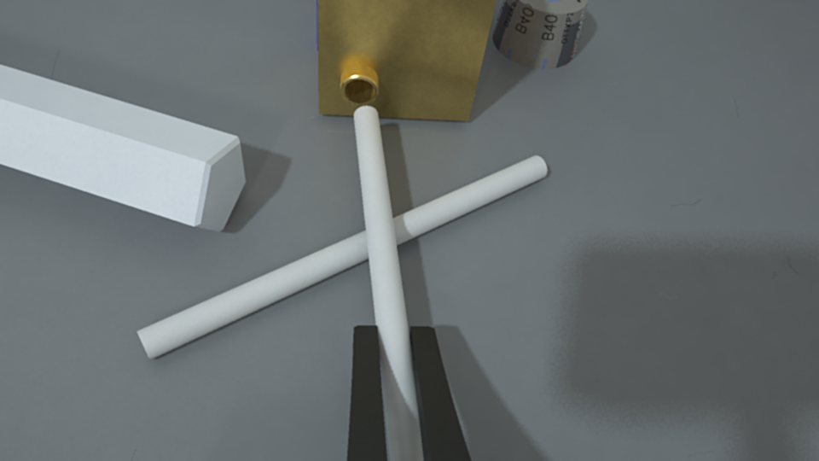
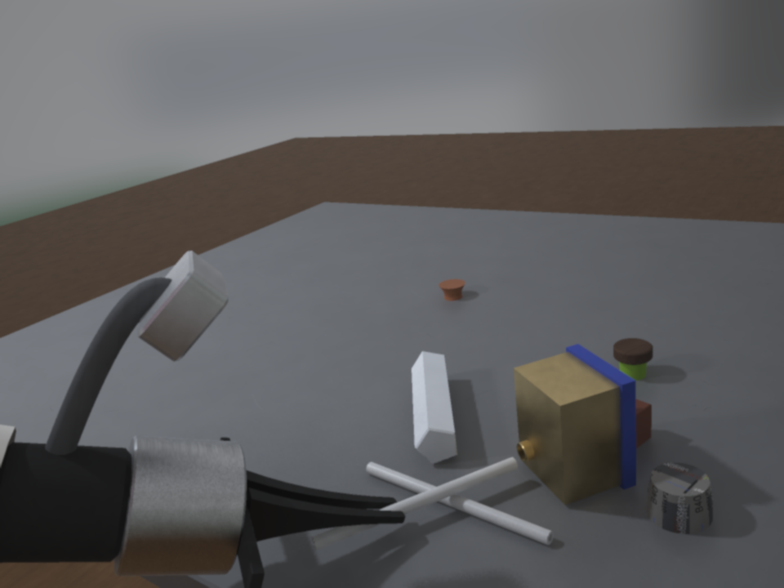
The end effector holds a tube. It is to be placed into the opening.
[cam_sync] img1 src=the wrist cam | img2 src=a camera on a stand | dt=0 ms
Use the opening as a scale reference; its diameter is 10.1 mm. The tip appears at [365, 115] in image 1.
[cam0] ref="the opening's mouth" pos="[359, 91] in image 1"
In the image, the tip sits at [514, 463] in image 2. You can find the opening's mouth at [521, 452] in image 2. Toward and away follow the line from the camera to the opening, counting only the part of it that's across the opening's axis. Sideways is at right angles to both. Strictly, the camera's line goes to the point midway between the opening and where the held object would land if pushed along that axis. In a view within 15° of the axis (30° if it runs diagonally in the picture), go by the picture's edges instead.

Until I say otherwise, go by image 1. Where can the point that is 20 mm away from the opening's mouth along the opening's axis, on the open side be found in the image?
[359, 132]
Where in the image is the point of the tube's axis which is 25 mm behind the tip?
[372, 169]
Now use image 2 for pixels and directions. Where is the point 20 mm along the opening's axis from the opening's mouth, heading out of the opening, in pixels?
[493, 461]
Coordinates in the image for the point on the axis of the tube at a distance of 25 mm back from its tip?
[480, 476]
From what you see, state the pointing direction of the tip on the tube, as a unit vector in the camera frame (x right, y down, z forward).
[0.90, -0.26, 0.34]
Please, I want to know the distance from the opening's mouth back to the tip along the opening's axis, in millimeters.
6.7
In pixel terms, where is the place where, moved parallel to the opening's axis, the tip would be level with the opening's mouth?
[523, 460]
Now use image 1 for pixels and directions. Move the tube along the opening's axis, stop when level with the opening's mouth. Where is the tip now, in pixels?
[365, 102]
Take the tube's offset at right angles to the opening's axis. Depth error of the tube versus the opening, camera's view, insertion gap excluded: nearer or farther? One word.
farther
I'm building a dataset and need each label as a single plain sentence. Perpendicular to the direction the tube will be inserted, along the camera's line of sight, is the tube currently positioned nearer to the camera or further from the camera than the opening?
It is positioned further from the camera.
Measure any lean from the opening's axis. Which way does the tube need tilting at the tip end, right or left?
Right
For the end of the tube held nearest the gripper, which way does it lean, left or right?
right
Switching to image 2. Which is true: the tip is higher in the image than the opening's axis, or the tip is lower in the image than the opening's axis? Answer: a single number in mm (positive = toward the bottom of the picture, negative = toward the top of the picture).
4.9
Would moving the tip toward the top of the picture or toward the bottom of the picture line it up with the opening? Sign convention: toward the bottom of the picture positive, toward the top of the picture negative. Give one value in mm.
-4.9
